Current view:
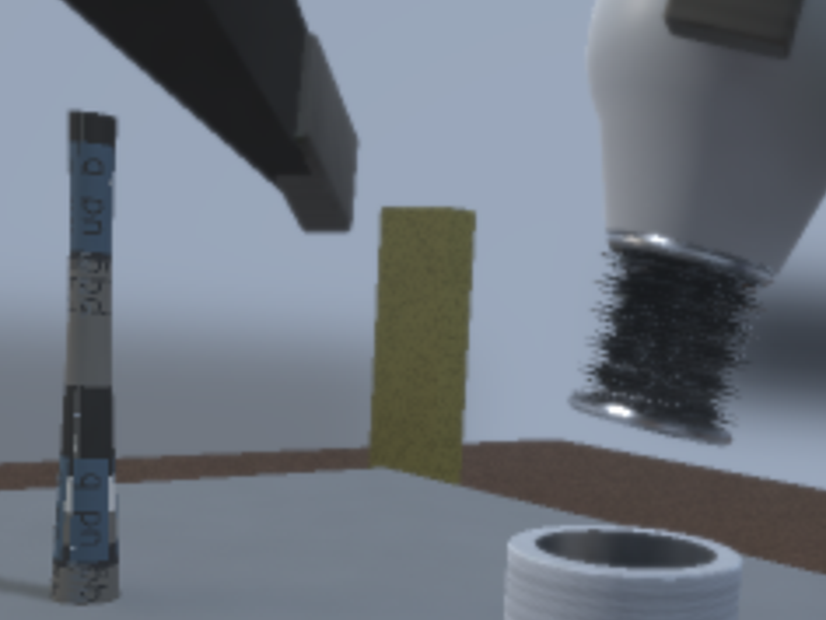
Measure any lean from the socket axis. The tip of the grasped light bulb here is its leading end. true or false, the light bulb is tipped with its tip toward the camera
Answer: true
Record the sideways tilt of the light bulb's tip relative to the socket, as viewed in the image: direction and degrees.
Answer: Left, 9°
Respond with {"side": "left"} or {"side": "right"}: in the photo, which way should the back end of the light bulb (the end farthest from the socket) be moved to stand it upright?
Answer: {"side": "left"}
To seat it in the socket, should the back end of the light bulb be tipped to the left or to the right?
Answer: left
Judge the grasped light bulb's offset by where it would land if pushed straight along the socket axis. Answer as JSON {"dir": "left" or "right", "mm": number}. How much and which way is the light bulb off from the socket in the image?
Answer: {"dir": "right", "mm": 1.9}
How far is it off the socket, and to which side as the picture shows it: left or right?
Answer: 1.9 mm to the right
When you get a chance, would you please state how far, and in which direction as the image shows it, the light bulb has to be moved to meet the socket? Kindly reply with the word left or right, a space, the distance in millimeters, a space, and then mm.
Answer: left 1.9 mm
